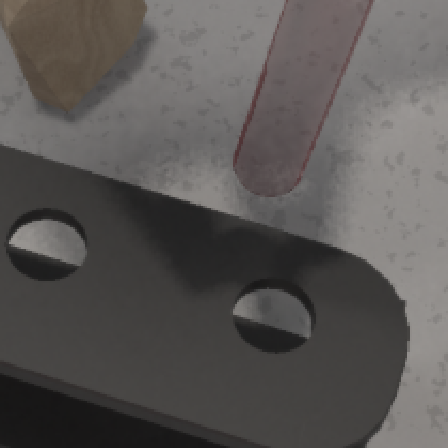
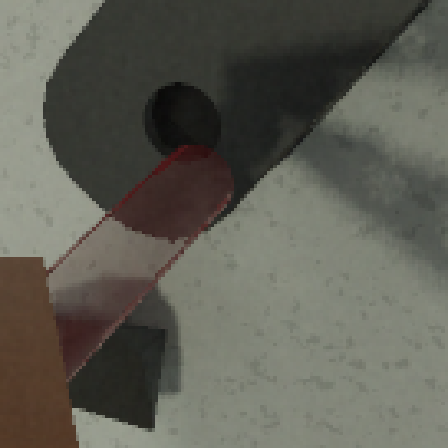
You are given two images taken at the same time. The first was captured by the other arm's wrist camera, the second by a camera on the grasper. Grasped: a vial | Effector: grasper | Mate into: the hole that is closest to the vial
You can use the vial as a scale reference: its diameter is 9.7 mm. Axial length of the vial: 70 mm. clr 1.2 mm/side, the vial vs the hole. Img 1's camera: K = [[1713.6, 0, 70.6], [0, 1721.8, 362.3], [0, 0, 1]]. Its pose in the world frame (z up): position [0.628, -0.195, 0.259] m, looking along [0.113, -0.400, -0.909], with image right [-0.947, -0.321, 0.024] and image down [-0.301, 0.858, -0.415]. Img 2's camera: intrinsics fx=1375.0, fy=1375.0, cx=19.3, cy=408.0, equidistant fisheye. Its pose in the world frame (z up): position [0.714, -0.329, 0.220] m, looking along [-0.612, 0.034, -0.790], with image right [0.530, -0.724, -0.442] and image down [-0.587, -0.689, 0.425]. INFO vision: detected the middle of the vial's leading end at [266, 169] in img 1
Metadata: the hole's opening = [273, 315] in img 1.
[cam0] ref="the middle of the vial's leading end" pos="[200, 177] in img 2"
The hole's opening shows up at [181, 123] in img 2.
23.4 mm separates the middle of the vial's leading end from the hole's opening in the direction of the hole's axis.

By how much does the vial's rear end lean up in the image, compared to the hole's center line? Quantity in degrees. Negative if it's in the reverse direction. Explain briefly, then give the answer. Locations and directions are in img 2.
Tip at [200, 177]
30 mm back along its center line: [109, 270]
If it were straight, that would be at [111, 253]
The difference has a component of 17.9 px down in the image
At about 8.3 px/mm, that's 17.9 / 8.3 = 2.2 mm
Its rear end leans asin(2.2 / 30) = 4° that way, so its tip points up in the image
Final answer: -4
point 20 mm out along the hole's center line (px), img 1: [293, 249]
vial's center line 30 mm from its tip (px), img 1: [315, 37]
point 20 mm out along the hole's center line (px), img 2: [131, 159]
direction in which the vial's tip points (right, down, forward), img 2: [0.45, -0.49, 0.75]
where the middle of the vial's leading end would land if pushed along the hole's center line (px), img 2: [253, 132]
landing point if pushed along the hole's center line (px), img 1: [246, 251]
